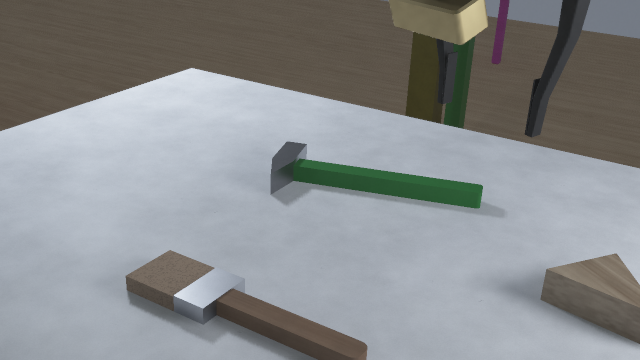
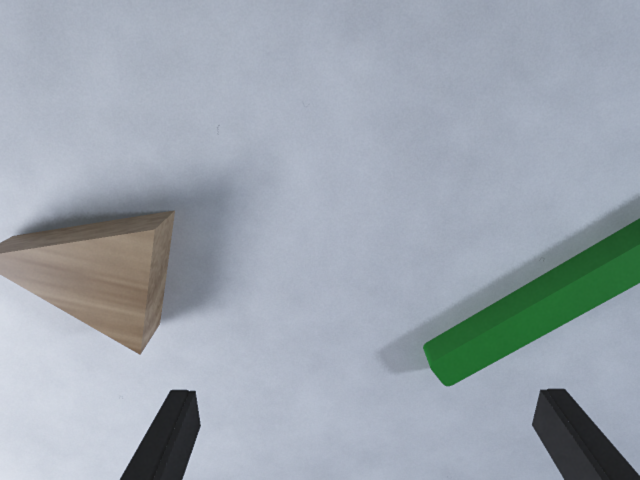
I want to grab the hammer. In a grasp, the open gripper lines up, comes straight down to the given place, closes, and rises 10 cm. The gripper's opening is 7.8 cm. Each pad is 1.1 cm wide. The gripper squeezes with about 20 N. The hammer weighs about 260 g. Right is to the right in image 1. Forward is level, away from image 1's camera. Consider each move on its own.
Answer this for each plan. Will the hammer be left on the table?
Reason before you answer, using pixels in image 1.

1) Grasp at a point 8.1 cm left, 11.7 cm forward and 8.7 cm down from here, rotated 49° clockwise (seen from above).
Open fingertips: (357, 176) and (367, 145)
Their height above the table: 2.6 cm
Way in: clear.
Between the pads: nothing. They close 1.1 cm short of it.
Answer: Yes.

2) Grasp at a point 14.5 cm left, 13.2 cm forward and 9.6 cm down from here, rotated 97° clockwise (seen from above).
Open fingertips: (258, 167) and (328, 153)
Their height above the table: 1.7 cm
Way in: clear.
The fingers overlap it by 0.4 cm from their tips.
Width at the pads: 3.4 cm
Once gripped, the pads press on it about 5° from head-on.
Weight: about 260 g
Center of mass: (298, 166), 1.4 cm horizontally from the middle of where it's gripped
The pads can hold that.
Answer: No.

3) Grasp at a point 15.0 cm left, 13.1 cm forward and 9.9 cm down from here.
Open fingertips: (266, 150) and (314, 177)
Their height above the table: 1.4 cm
Way in: clear.
The fingers overlap it by 0.7 cm from their tips.
Width at the pads: 4.2 cm
Once gripped, the pads press on it about 15° from head-on.
Weight: about 260 g
Center of mass: (298, 166), 0.9 cm horizontally from the middle of where it's gripped
The pads can hold that.
Answer: No.

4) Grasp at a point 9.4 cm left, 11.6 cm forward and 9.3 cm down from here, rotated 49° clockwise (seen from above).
Open fingertips: (341, 181) and (353, 149)
Their height above the table: 2.1 cm
Way in: clear.
Between the pads: nothing. They close 0.5 cm short of it.
Answer: Yes.

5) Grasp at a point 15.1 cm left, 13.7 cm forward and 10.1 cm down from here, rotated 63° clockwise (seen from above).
Open fingertips: (269, 176) and (305, 148)
Their height above the table: 1.3 cm
Way in: a finger hits the hammer at (273, 169).
Answer: Yes.
